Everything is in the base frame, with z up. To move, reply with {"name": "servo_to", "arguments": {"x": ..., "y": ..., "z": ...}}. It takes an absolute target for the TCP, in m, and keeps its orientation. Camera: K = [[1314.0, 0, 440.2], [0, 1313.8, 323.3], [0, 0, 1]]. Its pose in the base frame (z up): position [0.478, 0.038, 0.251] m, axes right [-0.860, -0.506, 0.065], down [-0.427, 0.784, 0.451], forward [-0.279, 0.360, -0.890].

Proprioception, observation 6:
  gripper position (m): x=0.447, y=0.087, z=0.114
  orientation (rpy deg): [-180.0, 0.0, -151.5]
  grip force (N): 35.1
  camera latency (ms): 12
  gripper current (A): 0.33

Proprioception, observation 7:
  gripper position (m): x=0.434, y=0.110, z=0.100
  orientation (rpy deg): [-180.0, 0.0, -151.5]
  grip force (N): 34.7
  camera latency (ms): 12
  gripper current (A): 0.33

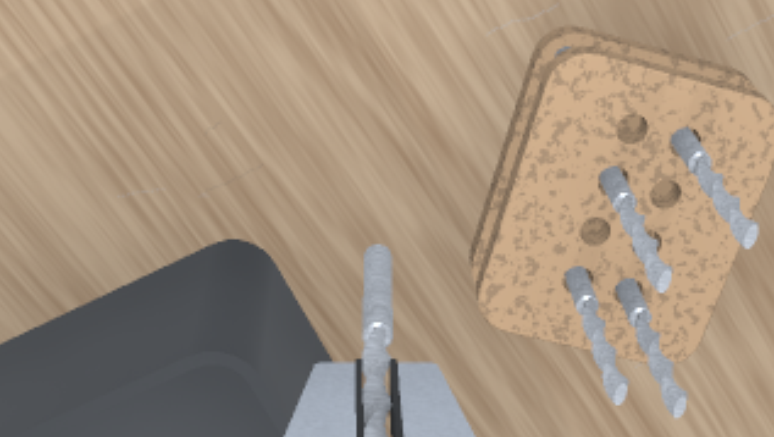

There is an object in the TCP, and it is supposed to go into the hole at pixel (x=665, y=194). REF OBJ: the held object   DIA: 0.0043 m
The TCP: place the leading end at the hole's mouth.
{"name": "servo_to", "arguments": {"x": 0.383, "y": 0.088, "z": 0.060}}
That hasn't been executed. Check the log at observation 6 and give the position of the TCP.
x=0.447, y=0.087, z=0.114
